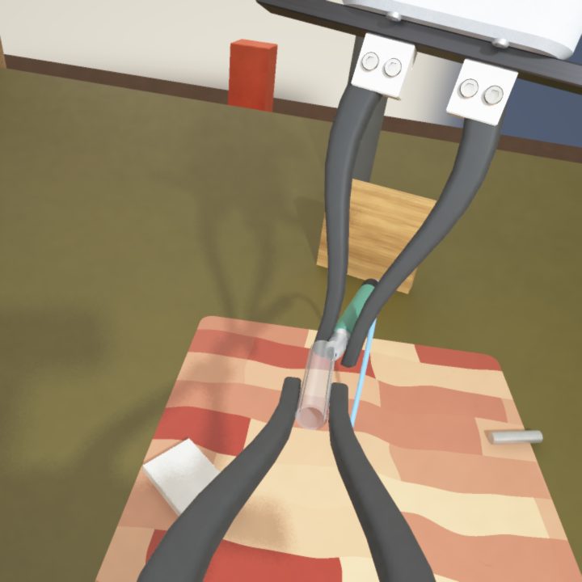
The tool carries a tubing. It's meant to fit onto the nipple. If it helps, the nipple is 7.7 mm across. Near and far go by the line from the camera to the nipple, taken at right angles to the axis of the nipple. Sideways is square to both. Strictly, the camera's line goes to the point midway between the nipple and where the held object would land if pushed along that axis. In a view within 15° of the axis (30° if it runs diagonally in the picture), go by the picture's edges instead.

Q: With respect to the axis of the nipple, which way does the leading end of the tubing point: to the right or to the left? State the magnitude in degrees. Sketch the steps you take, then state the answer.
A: Leading end at [322, 351]
30 mm back along its center line: [314, 397]
If it were straight, that would be at [298, 388]
The difference has a component of 18.0 px to the right
At about 2.99 px/mm, that's 18.0 / 2.99 = 6.0 mm
Its rear end leans asin(6.0 / 30) = 12° that way, so its leading end points to the left
Answer: left, 12°

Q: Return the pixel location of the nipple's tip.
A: [331, 353]

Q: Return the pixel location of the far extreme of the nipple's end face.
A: [328, 359]

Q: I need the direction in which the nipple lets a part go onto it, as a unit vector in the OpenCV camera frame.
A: [0.33, -0.32, 0.89]

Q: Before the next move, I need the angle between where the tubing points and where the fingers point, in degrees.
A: 6°

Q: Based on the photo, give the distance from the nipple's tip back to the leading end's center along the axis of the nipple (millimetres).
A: 1.1 mm

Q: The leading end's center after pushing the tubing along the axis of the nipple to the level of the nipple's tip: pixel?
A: [323, 350]
